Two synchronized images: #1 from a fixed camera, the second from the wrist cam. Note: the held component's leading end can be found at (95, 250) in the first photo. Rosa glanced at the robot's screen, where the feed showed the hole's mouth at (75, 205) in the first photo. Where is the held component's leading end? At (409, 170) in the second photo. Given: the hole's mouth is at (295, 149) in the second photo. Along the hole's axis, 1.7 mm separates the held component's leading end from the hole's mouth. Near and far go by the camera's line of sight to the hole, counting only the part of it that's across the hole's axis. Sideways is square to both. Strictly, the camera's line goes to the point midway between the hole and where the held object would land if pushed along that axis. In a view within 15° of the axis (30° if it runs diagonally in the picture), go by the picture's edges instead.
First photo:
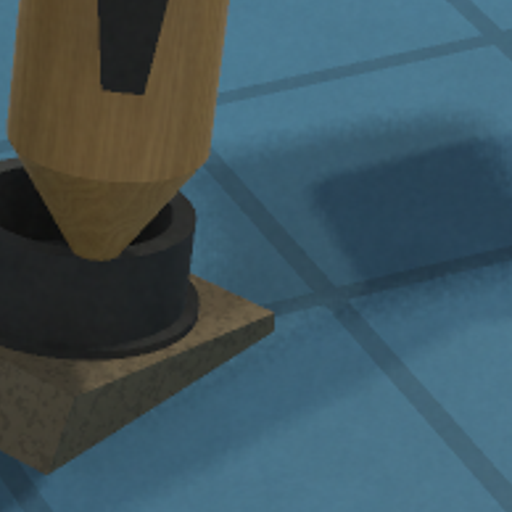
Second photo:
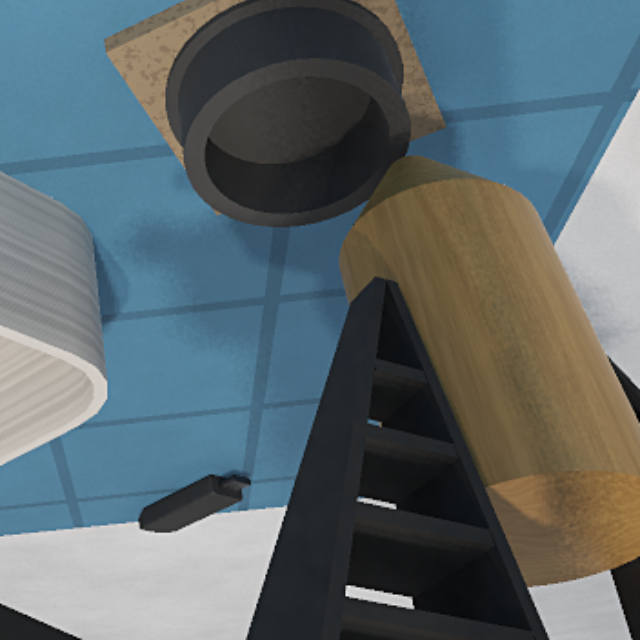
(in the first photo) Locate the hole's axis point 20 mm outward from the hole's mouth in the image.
(89, 72)
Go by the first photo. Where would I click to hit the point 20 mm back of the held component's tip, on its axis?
(111, 113)
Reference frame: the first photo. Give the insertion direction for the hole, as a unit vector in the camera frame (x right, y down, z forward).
[-0.08, 0.89, 0.45]
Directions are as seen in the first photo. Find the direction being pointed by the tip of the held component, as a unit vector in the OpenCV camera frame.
[-0.08, 0.89, 0.45]
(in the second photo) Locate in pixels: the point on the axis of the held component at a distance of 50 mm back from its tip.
(516, 467)
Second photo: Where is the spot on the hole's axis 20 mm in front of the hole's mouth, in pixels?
(319, 246)
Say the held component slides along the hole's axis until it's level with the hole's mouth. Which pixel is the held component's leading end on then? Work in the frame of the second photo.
(406, 163)
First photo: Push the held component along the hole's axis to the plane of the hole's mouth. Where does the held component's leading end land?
(94, 261)
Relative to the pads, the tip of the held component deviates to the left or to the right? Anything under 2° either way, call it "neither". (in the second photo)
neither
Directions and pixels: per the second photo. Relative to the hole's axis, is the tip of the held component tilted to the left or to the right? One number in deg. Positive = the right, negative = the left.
0
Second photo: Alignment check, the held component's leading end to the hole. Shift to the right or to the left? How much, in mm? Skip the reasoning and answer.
left, 14.9 mm
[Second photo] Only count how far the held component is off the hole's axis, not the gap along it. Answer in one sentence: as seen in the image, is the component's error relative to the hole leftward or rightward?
Its error is rightward.
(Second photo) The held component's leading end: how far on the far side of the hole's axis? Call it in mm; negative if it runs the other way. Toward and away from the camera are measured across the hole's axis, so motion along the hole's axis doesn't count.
9.3
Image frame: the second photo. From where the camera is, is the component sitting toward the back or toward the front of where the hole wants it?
back
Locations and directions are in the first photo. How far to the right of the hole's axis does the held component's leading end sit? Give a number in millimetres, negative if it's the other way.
3.4
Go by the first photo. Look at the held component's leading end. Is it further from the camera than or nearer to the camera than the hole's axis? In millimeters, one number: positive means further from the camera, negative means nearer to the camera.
-17.2
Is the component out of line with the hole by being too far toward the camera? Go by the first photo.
Yes
